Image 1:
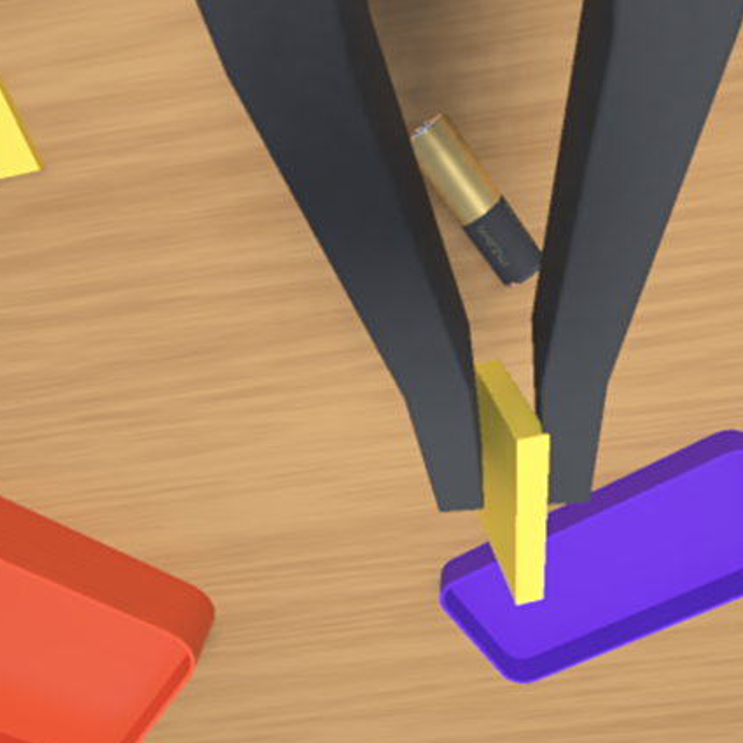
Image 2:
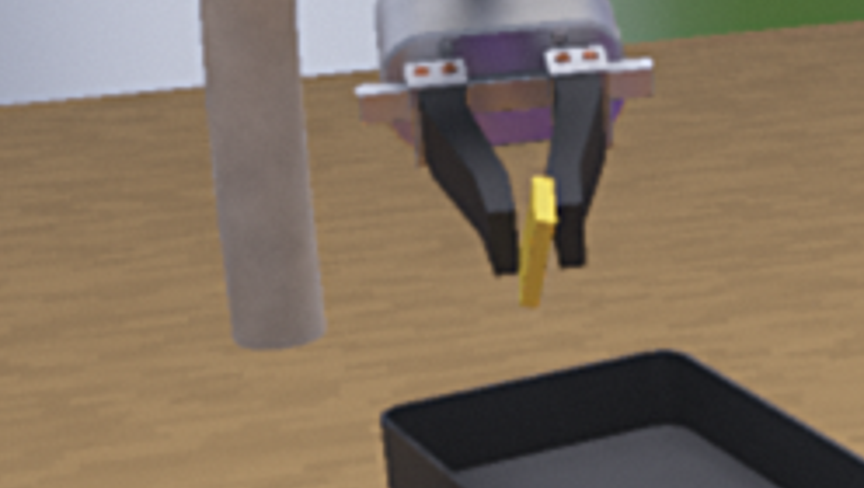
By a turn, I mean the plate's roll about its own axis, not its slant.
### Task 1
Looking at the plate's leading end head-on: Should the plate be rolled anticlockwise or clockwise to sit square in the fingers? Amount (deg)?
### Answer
anticlockwise, 15°
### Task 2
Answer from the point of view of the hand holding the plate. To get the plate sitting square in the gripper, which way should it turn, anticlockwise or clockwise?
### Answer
clockwise
